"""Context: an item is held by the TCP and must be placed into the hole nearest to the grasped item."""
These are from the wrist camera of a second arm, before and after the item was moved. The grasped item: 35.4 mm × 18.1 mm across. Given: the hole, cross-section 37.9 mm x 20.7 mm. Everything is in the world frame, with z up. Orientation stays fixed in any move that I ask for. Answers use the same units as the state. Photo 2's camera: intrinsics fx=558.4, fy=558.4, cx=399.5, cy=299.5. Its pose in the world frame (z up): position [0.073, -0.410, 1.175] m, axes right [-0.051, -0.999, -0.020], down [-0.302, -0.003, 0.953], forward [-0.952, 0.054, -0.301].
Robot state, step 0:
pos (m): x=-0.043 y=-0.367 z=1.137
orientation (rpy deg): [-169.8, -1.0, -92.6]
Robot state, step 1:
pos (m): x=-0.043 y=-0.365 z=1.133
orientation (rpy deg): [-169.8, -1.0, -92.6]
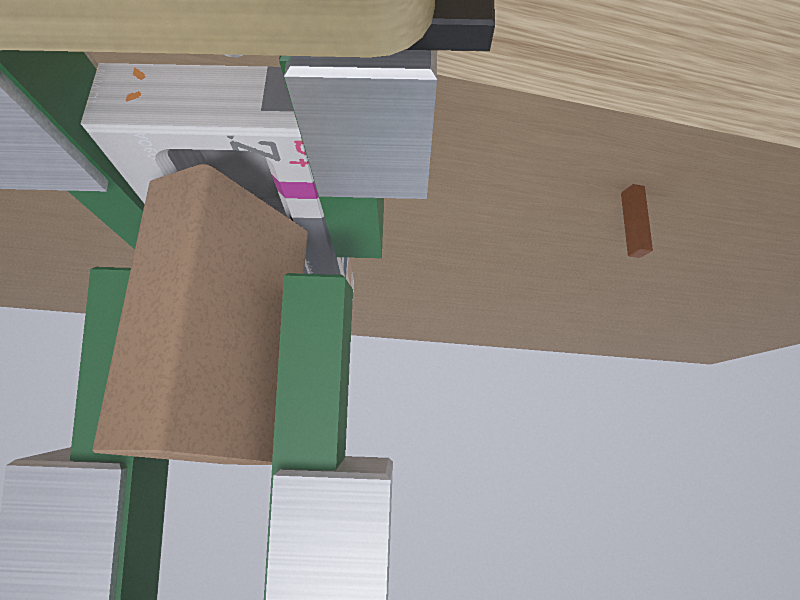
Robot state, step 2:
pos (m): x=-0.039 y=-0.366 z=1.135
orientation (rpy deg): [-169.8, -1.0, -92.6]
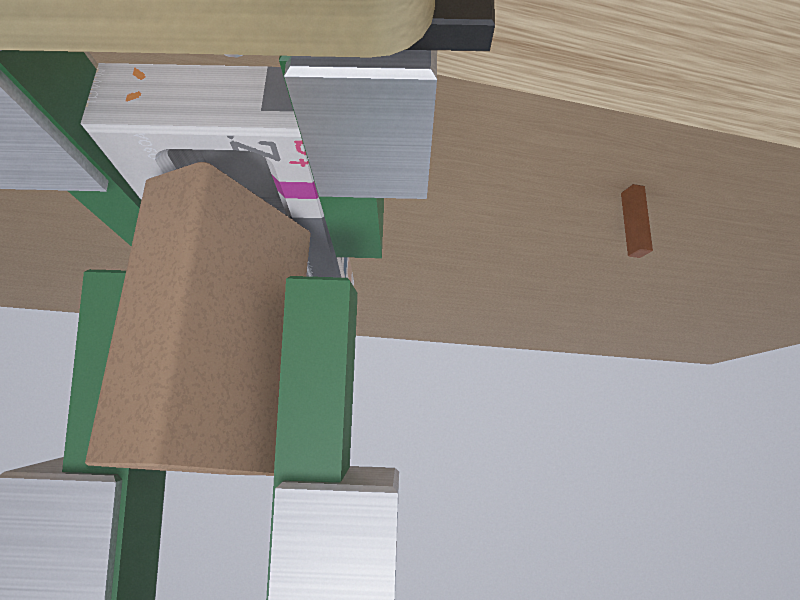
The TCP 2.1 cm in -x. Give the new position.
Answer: x=-0.060 y=-0.366 z=1.135
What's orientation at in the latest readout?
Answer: [-169.8, -1.0, -92.6]
